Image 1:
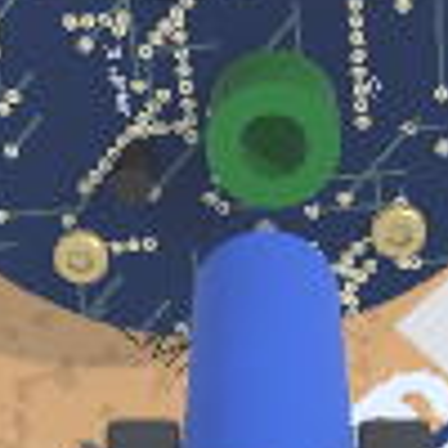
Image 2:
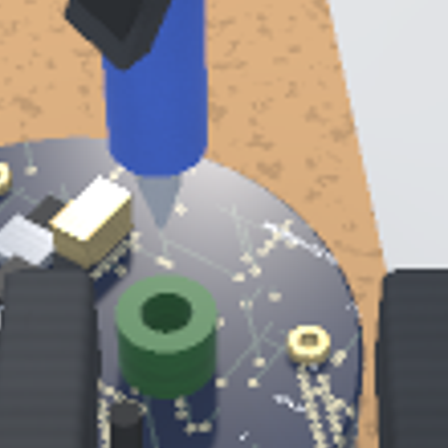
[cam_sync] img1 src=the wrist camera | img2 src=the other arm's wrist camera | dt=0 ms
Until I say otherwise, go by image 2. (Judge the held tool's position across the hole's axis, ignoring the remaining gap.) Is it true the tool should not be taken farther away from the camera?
No
